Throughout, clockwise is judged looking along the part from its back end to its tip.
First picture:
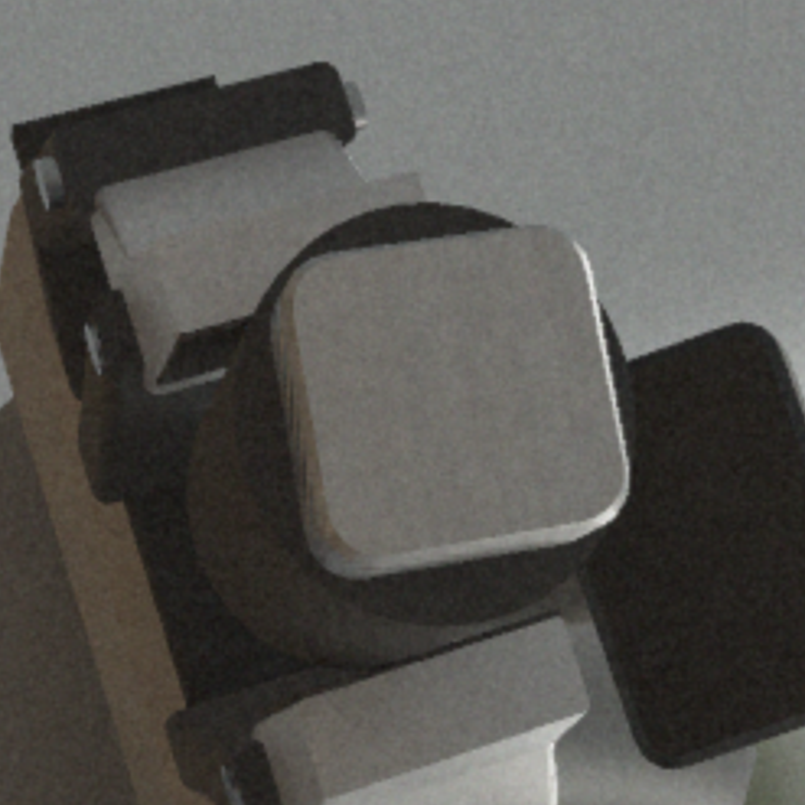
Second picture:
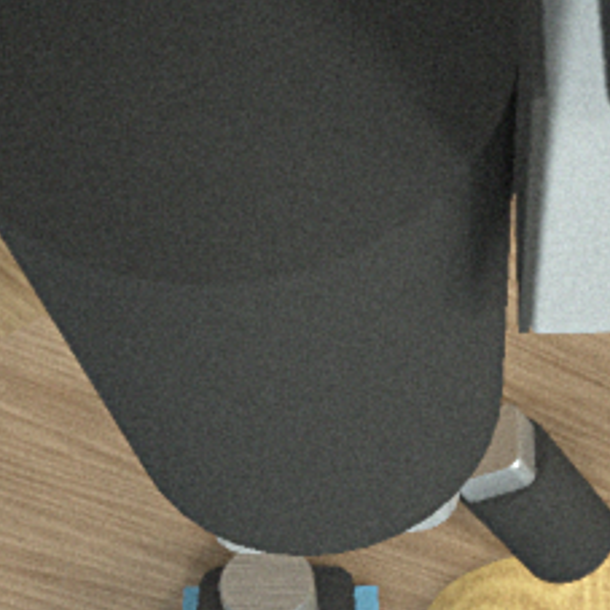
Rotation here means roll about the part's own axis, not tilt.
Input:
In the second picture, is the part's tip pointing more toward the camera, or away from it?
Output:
Away

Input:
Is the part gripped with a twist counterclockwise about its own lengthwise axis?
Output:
Yes

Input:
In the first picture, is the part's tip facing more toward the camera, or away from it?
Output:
Toward
